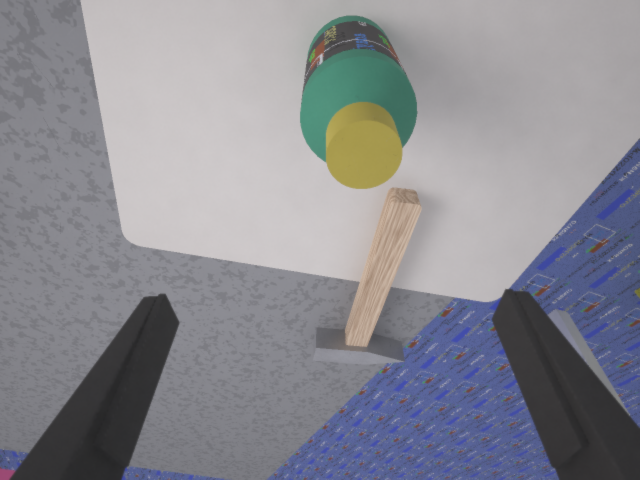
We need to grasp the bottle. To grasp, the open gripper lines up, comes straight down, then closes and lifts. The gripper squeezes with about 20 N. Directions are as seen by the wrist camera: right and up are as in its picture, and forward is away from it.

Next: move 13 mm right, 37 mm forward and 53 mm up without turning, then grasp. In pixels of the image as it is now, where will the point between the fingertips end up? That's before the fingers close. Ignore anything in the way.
[364, 145]

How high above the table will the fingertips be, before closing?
105 mm

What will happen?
It's held firmly, and lifts cleanly.

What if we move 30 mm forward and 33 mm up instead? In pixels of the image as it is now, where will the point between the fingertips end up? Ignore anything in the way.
[330, 197]

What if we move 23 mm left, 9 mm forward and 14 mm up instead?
[253, 253]

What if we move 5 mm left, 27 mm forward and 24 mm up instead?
[315, 223]

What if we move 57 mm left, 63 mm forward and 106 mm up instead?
[199, 42]
